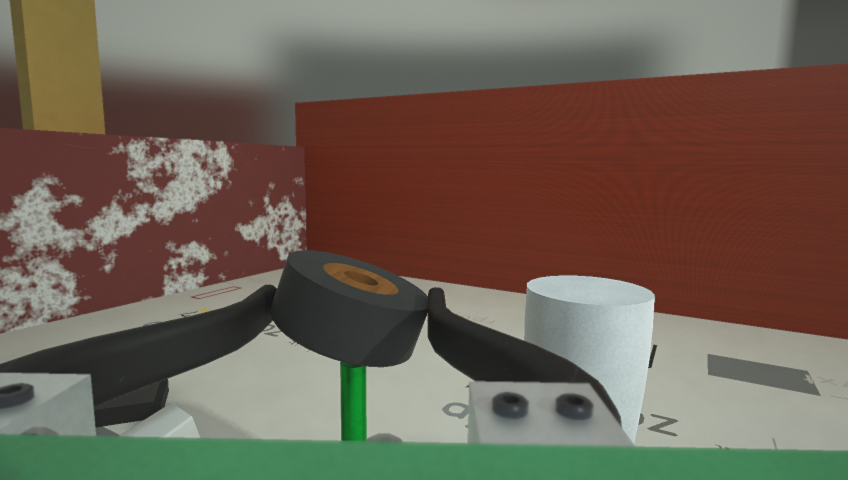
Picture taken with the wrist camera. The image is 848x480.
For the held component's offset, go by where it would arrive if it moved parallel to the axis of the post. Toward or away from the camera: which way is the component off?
Away from the camera
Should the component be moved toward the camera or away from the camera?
toward the camera
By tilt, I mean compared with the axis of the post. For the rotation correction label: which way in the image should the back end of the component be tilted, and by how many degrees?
Left, 19°
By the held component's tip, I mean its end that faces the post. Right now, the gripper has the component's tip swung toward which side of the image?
Left
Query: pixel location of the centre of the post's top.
(353, 362)
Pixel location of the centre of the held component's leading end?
(342, 330)
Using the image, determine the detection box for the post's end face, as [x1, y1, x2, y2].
[340, 357, 366, 368]
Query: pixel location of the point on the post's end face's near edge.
(353, 367)
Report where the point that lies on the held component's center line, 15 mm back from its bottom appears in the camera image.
(360, 281)
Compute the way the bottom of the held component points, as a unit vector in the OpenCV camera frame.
[-0.34, 0.93, 0.14]
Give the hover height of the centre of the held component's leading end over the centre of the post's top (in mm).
9 mm
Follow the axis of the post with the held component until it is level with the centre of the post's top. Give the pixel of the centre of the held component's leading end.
(343, 360)
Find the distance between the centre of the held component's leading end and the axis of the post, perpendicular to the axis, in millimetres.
3 mm
